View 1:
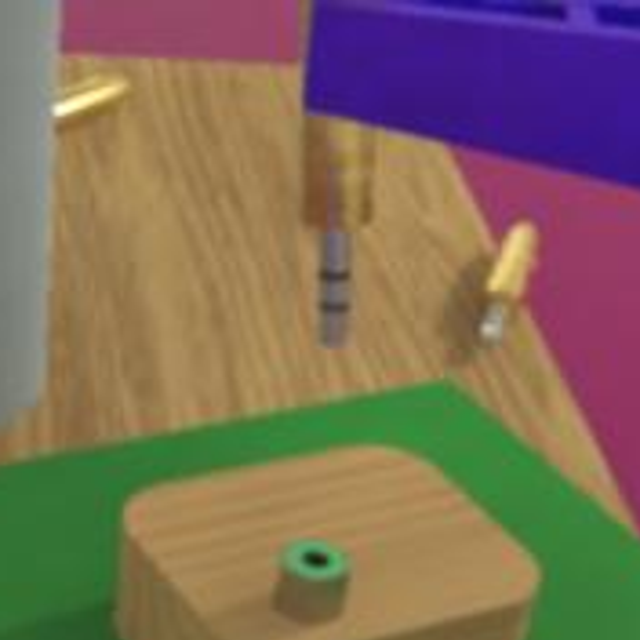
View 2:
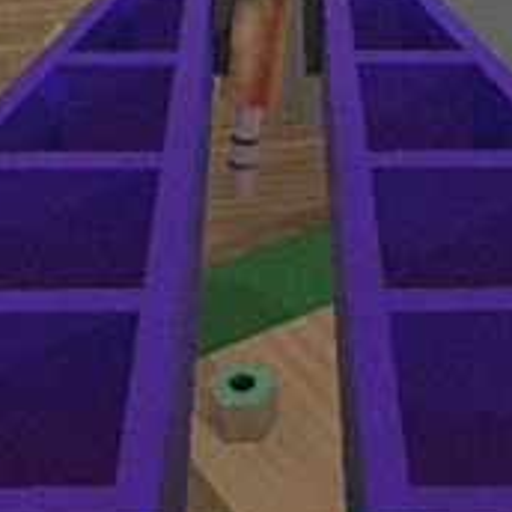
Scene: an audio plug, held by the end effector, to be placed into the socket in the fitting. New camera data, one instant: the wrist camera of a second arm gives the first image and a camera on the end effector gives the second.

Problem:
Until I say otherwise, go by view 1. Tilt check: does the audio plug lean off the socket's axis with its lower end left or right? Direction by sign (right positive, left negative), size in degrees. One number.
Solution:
8
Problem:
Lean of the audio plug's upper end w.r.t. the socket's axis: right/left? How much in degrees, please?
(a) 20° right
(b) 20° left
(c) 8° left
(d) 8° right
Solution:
c
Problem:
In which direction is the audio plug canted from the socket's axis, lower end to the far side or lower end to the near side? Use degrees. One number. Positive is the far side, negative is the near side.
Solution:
-6
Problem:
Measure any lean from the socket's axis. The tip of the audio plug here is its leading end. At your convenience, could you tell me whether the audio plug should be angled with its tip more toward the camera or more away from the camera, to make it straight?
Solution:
Away
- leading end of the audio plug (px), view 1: (333,344)
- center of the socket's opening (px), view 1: (315,559)
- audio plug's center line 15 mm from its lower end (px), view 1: (336,209)
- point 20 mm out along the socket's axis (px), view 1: (340,416)
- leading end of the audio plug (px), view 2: (237,194)
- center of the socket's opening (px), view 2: (242,383)
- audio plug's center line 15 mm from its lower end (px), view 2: (250,87)
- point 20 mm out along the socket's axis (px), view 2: (240,261)
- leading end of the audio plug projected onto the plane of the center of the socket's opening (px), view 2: (241,372)
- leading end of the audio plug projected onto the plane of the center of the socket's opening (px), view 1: (299,558)
